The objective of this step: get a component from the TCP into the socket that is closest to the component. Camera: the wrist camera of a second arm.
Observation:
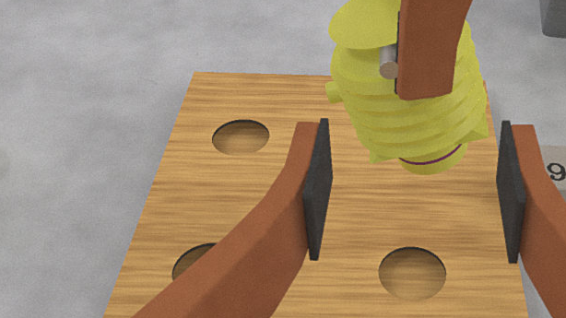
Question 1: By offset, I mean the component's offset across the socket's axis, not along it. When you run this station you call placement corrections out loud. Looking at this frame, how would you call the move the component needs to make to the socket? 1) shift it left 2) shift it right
1

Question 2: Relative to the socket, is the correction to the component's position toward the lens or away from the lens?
Toward the lens

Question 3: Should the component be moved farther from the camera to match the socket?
No

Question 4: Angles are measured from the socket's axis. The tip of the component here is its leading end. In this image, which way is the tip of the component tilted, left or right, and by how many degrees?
Right, 18.6 degrees
